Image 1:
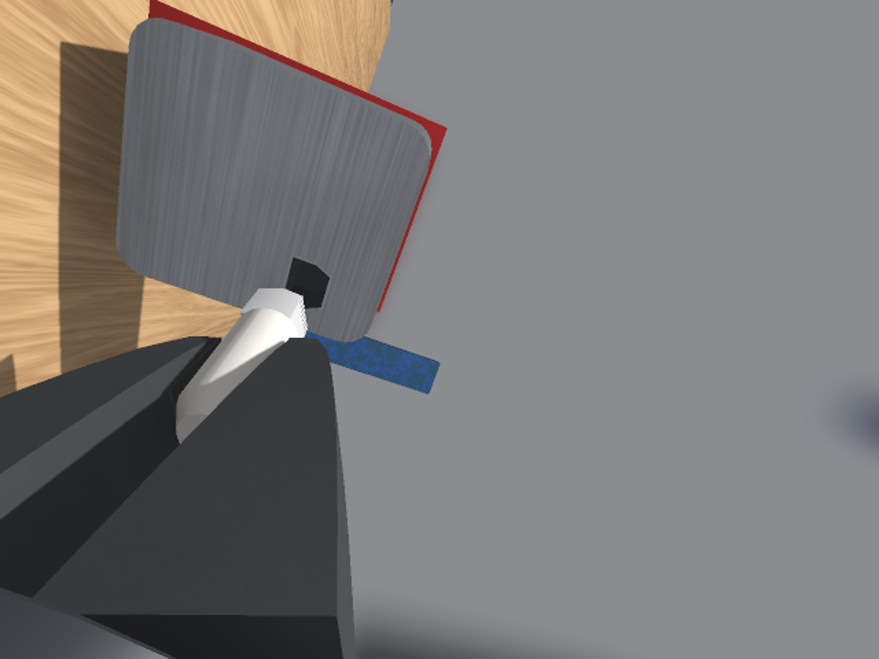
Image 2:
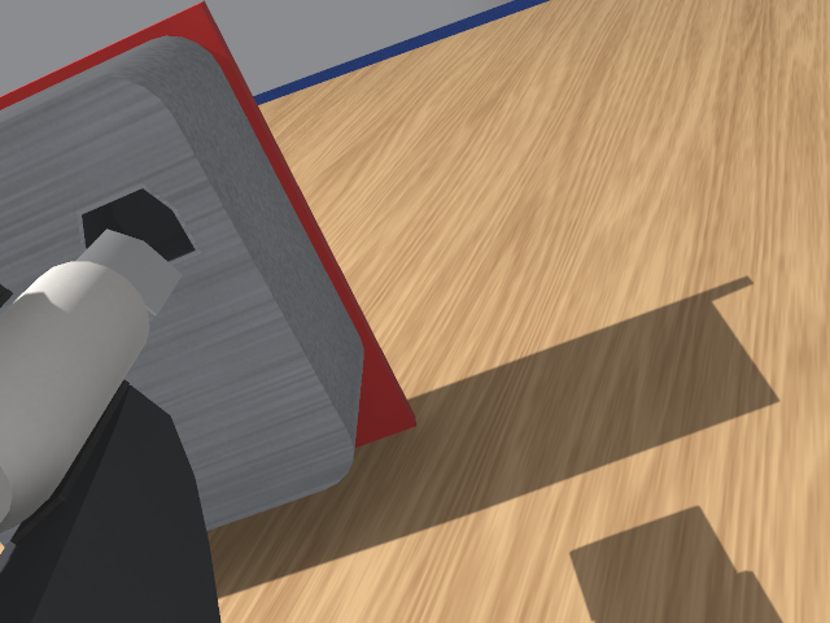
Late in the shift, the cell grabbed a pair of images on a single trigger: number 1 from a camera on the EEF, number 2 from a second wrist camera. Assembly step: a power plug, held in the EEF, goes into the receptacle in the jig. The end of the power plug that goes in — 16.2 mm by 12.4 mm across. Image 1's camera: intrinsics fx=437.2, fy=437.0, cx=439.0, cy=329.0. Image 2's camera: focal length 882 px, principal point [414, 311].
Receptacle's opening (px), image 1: [306, 286]
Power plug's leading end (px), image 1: [284, 312]
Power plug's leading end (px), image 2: [116, 281]
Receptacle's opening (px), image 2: [132, 235]
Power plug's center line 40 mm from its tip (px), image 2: [8, 415]
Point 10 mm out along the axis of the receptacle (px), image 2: [115, 258]
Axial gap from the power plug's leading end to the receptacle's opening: 17.9 mm
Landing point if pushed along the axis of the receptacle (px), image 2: [148, 237]
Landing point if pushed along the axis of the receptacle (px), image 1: [301, 290]

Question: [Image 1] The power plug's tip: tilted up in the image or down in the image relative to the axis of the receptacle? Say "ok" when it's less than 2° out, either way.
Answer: Up

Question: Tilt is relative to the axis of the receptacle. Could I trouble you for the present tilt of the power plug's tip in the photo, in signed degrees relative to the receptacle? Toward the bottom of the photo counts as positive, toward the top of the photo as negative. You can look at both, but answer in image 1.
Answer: -3°

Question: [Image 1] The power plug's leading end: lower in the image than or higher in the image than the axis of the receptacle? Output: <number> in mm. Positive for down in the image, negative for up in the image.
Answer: +1.7

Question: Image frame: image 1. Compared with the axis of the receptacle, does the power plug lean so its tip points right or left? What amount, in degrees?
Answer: Left, 2°

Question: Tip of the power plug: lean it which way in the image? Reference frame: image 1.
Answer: Right

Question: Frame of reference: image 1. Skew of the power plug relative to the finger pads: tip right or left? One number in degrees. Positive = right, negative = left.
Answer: -2

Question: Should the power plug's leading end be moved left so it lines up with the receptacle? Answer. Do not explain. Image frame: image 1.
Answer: No

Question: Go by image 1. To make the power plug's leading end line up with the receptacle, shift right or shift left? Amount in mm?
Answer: Right, 2.0 mm

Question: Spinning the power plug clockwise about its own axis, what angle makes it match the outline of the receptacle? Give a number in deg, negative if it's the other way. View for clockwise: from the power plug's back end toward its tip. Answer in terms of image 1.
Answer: +21

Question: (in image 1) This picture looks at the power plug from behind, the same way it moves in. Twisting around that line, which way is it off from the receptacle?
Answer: Counterclockwise.

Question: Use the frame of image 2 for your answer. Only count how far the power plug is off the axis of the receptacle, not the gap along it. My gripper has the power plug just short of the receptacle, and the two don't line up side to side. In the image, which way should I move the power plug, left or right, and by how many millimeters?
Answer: Left, 2.6 mm

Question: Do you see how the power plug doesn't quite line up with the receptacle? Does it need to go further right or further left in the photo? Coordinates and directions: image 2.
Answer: It needs to go further left.

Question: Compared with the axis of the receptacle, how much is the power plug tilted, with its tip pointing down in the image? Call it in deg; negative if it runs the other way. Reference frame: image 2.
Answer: +3

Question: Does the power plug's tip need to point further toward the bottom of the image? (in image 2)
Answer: No
